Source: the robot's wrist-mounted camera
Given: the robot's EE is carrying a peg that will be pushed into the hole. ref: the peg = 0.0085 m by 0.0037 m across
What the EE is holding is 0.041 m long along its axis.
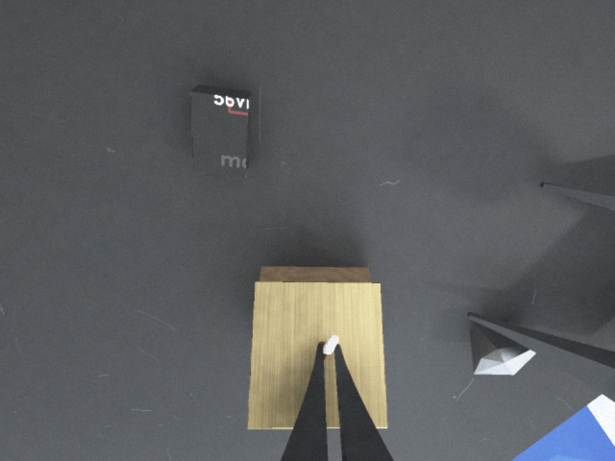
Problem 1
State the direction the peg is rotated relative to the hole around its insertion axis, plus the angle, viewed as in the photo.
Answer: clockwise, 29°
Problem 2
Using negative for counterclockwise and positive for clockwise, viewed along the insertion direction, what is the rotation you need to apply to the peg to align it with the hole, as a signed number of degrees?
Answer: -29°
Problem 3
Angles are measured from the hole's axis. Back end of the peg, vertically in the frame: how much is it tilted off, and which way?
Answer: 3°, up
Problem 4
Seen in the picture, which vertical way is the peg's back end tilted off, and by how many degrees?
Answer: Up, 3°
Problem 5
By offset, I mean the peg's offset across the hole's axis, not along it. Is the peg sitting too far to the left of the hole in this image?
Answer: No
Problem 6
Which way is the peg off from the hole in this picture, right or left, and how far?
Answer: Right, 3 mm
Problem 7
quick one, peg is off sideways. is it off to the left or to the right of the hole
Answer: to the right
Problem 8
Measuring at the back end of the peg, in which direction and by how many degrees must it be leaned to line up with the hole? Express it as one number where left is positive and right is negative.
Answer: -3°
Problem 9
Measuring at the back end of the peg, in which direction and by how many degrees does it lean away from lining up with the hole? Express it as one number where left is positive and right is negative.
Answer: +3°
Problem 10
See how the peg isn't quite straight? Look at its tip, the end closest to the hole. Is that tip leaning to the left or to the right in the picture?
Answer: Right
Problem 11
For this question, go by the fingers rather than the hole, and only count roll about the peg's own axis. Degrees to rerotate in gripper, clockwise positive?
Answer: -29°
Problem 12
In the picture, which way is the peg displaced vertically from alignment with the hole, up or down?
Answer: Up
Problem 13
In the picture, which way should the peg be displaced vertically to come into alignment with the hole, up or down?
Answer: Down
